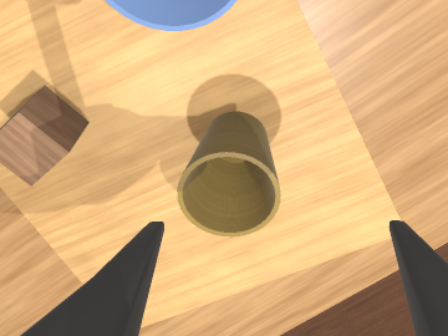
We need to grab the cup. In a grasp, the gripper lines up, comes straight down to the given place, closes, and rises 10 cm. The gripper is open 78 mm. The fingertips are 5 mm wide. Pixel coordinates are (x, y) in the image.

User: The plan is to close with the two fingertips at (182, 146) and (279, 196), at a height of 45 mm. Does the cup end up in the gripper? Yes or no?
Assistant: Yes
